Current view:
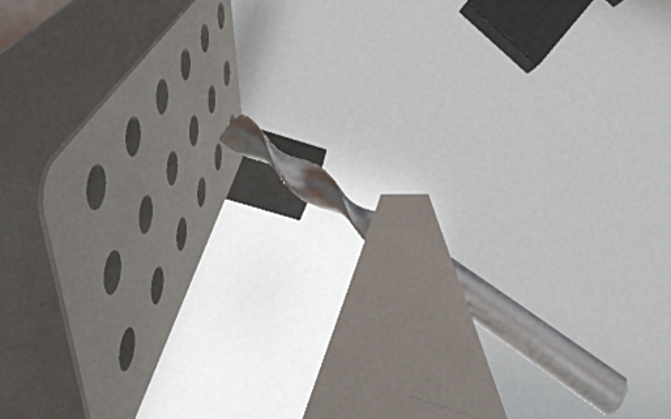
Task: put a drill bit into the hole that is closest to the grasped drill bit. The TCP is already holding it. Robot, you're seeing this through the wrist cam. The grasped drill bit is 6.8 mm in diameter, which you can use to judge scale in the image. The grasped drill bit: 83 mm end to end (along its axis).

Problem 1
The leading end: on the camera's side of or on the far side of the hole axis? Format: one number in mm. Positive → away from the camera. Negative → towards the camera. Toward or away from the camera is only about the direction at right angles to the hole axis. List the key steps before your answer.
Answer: Leading end at (231, 127), hole at (133, 136)
Gap along the axis ≈ 17.7 mm
Pushed straight in, it lands at (137, 127)
Its miss has a component of 4.2 px away from the camera
Scale that way ≈ 1.98 px/mm
Offset = 4.2 / 1.98 = 2.1 mm
So: 2.1
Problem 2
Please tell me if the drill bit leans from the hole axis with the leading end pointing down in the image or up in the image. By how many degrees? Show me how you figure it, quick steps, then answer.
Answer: Leading end at (231, 127)
50 mm back along its center line: (452, 282)
If it were straight, that would be at (494, 127)
The difference has a component of 150.5 px down in the image
At about 5.58 px/mm, that's 150.5 / 5.58 = 27.0 mm
Its rear end leans asin(27.0 / 50) = 33° that way, so its leading end points up in the image
So: 33 degrees up
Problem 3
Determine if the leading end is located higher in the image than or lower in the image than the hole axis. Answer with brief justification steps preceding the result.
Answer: Leading end at (231, 127), hole at (133, 136)
Gap along the axis ≈ 17.7 mm
Pushed straight in, it lands at (137, 127)
Its miss has a component of 9.3 px up in the image
Scale that way ≈ 5.35 px/mm
Offset = 9.3 / 5.35 = 1.7 mm
So: higher
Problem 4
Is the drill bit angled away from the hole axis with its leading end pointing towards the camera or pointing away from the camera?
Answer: away
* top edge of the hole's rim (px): (134, 116)
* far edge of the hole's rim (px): (140, 136)
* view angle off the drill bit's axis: 69 degrees
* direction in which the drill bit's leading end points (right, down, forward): [-0.83, -0.52, 0.22]
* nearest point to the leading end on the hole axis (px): (228, 136)
